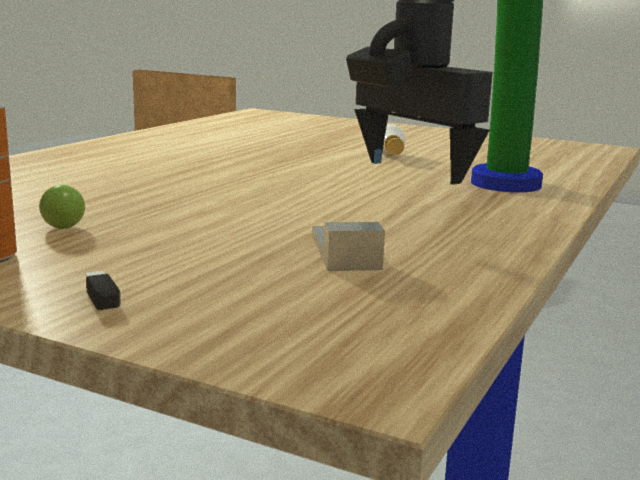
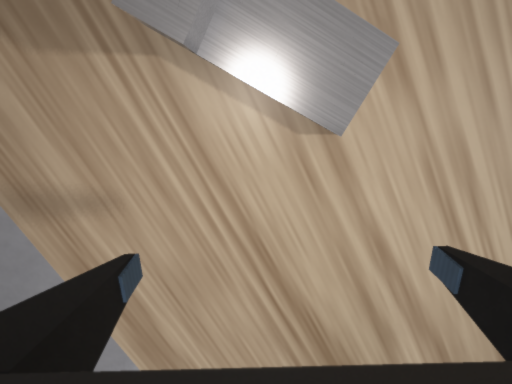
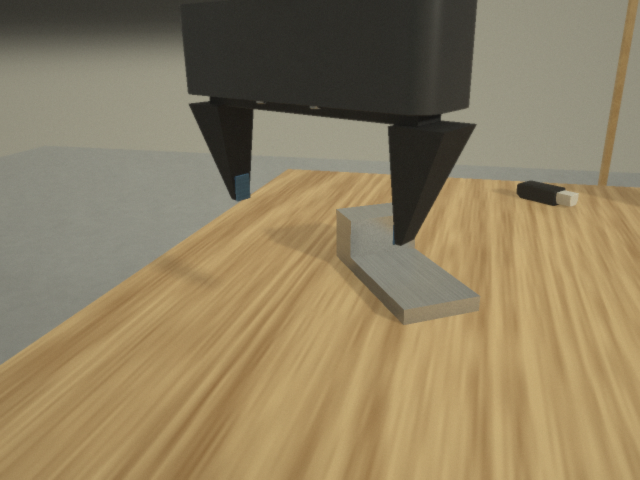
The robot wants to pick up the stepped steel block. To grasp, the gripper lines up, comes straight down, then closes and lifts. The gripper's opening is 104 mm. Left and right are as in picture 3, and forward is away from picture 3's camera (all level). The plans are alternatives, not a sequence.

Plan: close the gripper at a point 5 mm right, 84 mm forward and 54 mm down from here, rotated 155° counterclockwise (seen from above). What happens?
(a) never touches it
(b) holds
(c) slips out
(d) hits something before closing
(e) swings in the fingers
a

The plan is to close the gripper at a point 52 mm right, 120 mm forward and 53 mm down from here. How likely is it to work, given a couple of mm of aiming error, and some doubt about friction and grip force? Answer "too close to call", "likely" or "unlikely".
too close to call

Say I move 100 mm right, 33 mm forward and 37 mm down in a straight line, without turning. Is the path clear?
Yes
